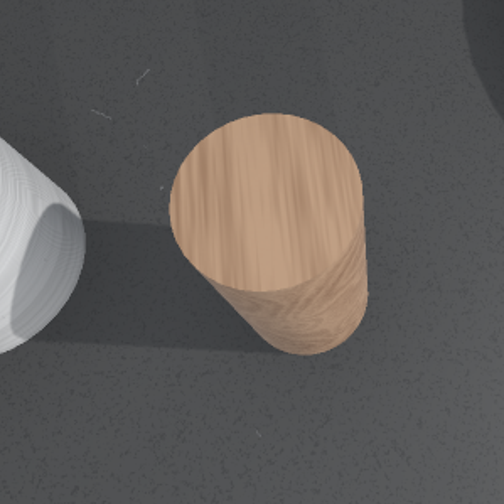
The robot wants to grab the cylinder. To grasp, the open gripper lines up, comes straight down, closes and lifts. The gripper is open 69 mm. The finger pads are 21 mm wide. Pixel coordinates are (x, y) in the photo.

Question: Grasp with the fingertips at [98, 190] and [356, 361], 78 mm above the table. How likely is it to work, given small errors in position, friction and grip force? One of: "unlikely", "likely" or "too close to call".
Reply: too close to call
